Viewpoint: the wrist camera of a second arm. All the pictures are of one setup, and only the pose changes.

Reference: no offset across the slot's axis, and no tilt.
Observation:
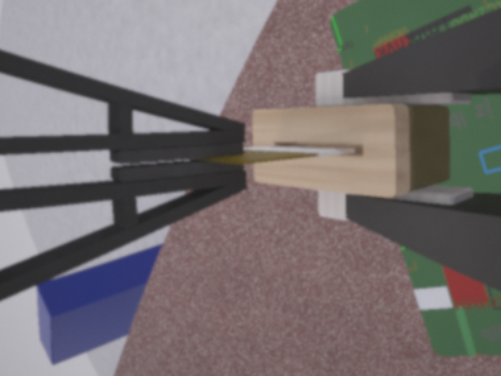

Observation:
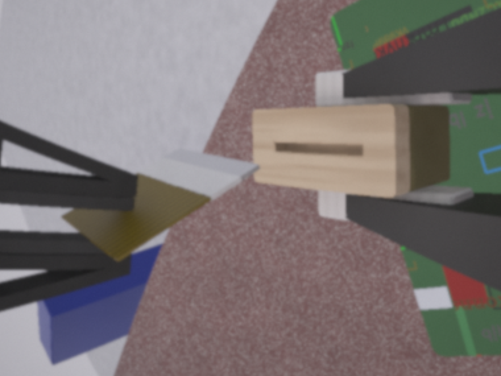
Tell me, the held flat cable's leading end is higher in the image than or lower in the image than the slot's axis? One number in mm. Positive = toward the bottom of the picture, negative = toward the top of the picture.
0.0
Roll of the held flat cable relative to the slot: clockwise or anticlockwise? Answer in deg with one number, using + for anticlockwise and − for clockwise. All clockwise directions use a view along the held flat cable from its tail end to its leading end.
-4.8
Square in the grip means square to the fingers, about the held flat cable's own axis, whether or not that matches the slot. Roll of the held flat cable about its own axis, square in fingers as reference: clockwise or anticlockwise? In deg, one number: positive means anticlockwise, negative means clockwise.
+0.7
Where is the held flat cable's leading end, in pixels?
[215, 157]

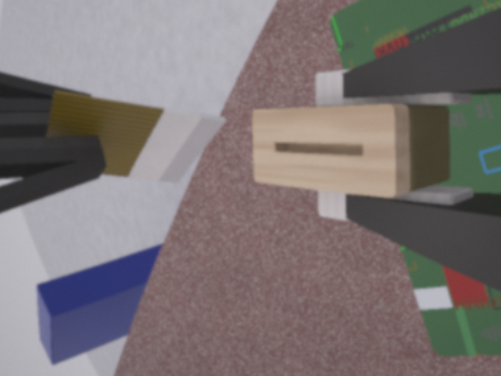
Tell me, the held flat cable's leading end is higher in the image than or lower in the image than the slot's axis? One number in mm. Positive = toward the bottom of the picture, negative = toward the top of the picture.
-0.9
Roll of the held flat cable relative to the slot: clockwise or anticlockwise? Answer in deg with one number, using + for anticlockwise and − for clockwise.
+30.3
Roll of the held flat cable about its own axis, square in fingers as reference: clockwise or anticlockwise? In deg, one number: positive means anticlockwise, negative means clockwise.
+0.7
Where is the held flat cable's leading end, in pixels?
[198, 153]

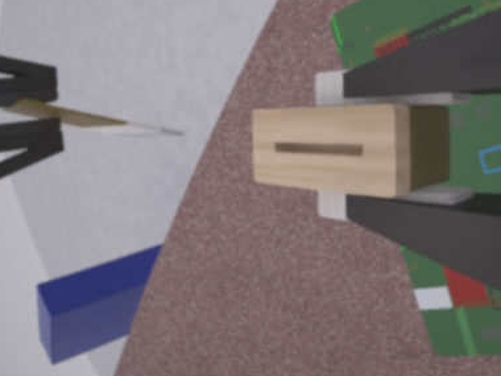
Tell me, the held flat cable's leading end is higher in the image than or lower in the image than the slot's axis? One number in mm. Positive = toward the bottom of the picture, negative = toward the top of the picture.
-4.5
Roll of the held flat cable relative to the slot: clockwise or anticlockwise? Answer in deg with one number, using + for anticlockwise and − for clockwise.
+1.3
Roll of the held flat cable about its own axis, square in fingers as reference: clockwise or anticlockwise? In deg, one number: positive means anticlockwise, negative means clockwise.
0.0
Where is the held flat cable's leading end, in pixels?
[151, 134]

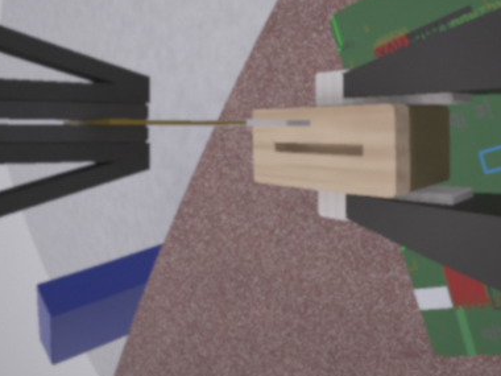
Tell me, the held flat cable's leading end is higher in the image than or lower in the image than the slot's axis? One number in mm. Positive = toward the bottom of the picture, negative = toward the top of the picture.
-4.9
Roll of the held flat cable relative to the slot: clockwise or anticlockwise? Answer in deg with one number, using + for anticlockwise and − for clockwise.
0.0
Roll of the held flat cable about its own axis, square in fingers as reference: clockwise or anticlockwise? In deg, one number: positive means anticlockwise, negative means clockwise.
0.0
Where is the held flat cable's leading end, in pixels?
[258, 123]

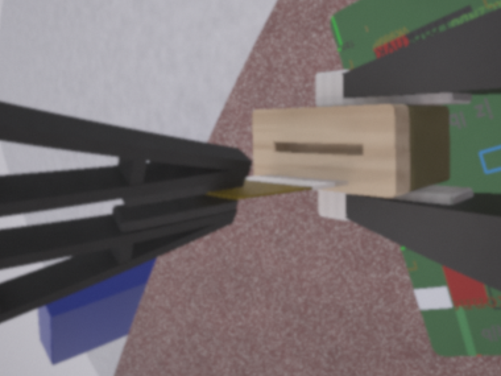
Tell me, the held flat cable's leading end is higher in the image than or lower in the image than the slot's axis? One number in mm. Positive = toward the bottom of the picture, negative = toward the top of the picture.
+6.0
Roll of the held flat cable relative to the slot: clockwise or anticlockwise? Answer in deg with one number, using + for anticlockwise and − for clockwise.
+0.8
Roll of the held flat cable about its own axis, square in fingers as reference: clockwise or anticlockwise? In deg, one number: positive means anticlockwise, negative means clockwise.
+31.0
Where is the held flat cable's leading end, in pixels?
[305, 179]

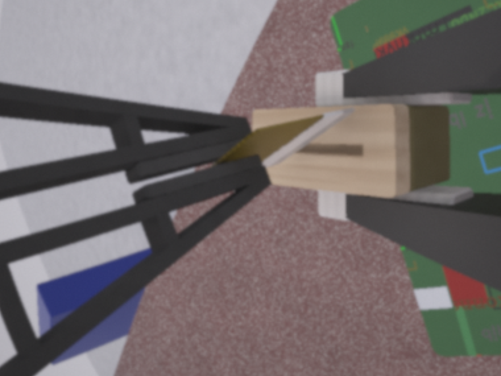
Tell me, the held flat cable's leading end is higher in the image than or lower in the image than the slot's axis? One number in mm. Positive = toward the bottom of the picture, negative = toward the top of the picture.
-2.2
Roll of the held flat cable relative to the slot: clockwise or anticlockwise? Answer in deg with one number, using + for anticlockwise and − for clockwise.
+28.2
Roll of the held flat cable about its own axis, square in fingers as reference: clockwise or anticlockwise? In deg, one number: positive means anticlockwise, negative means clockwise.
+7.8
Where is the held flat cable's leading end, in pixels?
[313, 137]

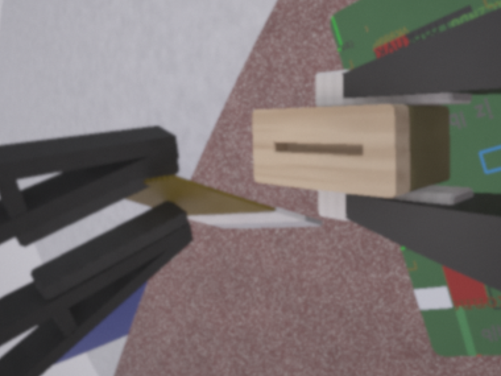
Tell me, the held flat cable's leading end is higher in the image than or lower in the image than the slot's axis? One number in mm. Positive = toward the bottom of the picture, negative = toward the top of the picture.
+12.4
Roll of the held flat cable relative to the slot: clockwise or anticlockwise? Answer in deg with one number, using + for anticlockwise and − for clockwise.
+10.0
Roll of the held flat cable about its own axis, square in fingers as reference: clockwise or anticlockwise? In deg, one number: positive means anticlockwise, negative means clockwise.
+32.3
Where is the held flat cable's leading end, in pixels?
[268, 225]
